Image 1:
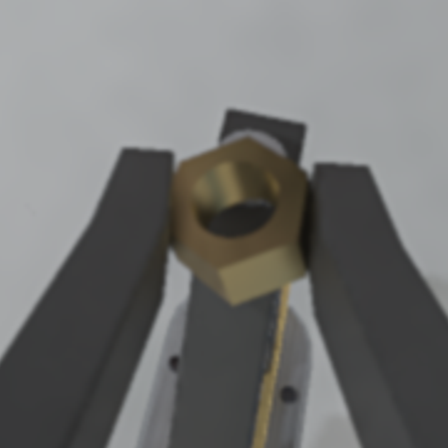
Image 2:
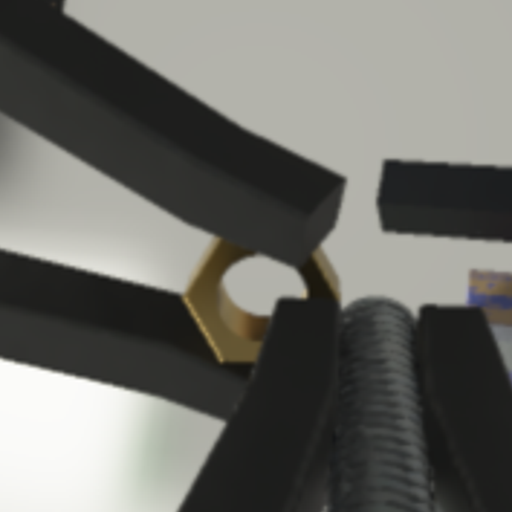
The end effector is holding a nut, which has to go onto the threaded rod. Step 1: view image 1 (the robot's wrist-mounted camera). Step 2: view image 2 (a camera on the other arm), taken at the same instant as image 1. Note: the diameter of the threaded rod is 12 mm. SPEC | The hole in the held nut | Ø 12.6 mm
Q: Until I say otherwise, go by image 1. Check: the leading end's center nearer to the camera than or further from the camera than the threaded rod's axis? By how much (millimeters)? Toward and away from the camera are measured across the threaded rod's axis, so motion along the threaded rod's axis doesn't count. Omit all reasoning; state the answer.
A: nearer, 16 mm
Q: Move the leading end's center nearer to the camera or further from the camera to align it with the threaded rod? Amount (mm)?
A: further, 16 mm
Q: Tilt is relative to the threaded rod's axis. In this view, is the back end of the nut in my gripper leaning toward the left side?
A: Yes
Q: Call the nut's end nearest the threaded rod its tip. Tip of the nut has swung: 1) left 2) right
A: 2
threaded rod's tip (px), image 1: x=251, y=158
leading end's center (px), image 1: x=247, y=236
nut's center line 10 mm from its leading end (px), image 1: x=234, y=199
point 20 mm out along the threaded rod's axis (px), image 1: x=261, y=78
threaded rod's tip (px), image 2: x=376, y=330
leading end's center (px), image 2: x=261, y=299
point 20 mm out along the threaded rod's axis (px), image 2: x=374, y=253
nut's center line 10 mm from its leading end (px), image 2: x=264, y=276
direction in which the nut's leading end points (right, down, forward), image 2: [-0.04, 0.20, -0.98]
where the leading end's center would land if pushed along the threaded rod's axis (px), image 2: x=260, y=310
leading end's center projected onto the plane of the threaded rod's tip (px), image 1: x=246, y=245
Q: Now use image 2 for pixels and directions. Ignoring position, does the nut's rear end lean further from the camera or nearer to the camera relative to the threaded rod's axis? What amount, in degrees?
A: further, 14°
